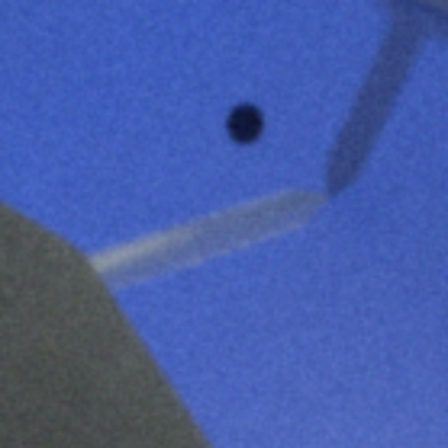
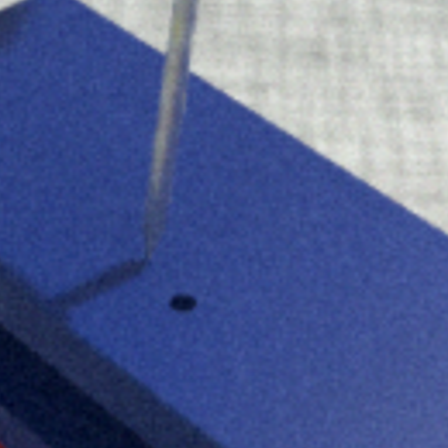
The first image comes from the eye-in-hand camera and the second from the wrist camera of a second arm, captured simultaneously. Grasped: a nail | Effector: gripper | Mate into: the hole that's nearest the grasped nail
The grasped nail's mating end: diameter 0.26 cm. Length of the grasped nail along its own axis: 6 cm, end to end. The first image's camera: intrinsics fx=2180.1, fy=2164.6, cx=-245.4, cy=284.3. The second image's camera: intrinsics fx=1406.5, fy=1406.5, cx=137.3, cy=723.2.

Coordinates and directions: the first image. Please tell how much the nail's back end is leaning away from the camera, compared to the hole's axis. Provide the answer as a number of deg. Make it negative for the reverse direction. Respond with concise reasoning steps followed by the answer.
Leading end at (327, 197)
20 mm back along its center line: (151, 255)
If it were straight, that would be at (164, 204)
The difference has a component of 15.5 px away from the camera
At about 14.35 px/mm, that's 15.5 / 14.35 = 1.1 mm
Its back end leans asin(1.1 / 20) = 3° that way, so its leading end points toward the camera
Answer: +3
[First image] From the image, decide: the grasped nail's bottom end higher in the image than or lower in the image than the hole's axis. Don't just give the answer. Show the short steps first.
Leading end at (327, 197), hole at (245, 123)
Gap along the axis ≈ 0.2 mm
Pushed straight in, it lands at (328, 197)
Its miss has a component of 75.0 px down in the image
Scale that way ≈ 14.77 px/mm
Offset = 75.0 / 14.77 = 5.1 mm
Answer: Lower
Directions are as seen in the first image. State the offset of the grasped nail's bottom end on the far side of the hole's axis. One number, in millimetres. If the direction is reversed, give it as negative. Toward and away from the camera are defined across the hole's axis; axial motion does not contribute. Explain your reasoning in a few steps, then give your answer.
The first image: leading end at (327, 197), hole at (245, 123)
The second image: leading end at (149, 258), hole at (182, 303)
Let g be the gap along the axis, d the offset away from the first image's camera, and s the offset downward in the first image
s ≈ 5.1 mm
In the first image it looks -5.4 mm out along the axis: 0.5 g + 0.86 d - 0.03 s = -5.4
In the second image it looks 4.6 mm out along the axis: 0.77 g - 0.23 d + 0.6 s = 4.6
Solving: g = 0.2 mm, d = -6.2 mm
Answer: -6.2
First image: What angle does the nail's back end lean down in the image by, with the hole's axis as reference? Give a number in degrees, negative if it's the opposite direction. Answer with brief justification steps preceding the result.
Leading end at (327, 197)
20 mm back along its center line: (151, 255)
If it were straight, that would be at (164, 204)
The difference has a component of 51.0 px down in the image
At about 16.58 px/mm, that's 51.0 / 16.58 = 3.1 mm
Its back end leans asin(3.1 / 20) = 9° that way, so its leading end points up in the image
Answer: +9
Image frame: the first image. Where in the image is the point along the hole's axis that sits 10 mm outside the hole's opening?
(165, 123)
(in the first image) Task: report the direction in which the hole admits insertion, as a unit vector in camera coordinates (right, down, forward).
[0.68, -0.05, 0.73]
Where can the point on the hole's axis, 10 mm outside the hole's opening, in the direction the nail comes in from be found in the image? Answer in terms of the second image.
(186, 224)
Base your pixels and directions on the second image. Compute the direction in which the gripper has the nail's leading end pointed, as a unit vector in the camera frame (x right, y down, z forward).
[-0.13, 0.64, 0.76]
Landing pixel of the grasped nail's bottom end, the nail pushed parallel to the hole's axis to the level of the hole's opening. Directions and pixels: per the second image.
(149, 259)
